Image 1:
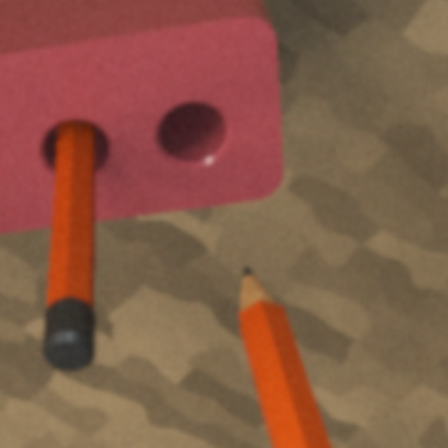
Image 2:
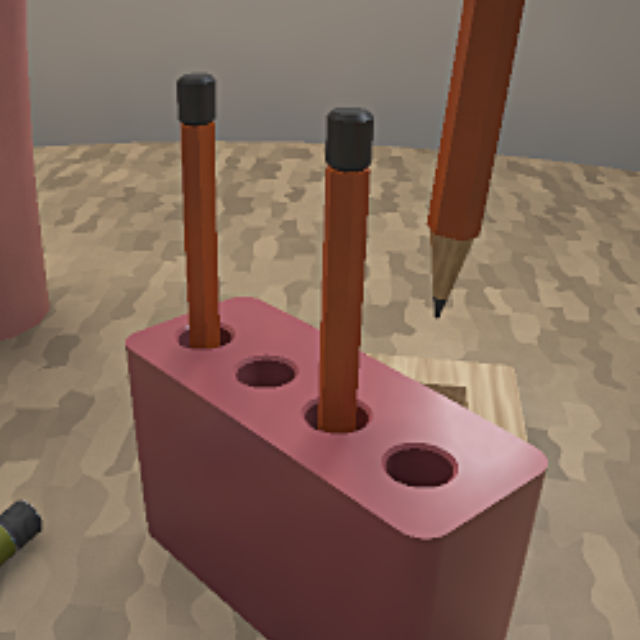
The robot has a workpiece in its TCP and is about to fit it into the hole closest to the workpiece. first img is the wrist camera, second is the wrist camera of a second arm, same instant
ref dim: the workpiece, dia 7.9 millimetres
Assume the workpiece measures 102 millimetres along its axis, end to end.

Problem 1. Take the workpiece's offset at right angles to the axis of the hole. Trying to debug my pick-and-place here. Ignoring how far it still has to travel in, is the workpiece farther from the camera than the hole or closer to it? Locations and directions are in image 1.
Farther

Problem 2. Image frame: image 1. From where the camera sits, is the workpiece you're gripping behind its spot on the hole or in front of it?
Behind

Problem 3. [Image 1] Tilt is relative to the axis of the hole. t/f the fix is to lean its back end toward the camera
false

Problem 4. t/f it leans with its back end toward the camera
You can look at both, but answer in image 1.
true

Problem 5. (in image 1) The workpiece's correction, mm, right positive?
-5 mm

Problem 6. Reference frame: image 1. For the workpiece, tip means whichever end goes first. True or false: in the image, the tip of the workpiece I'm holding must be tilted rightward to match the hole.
True

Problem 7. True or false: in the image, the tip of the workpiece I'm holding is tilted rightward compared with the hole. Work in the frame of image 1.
False
